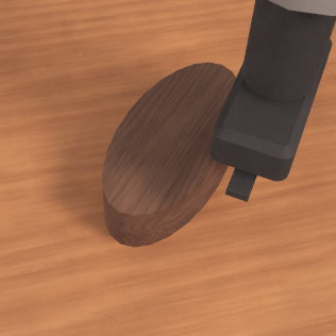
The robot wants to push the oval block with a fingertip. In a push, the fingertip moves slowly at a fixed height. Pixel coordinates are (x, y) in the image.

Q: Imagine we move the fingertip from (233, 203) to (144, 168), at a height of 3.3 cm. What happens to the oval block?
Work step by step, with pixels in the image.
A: In the image, it goes mostly left.
The center of mass is at (173, 148). Projected to the push's height, it's at (175, 136).
The push's line passes below the center of mass.
Pushing left, below the center of mass, turns it clockwise.
Answer: It slides, and turns clockwise by about 30° (seen from above).
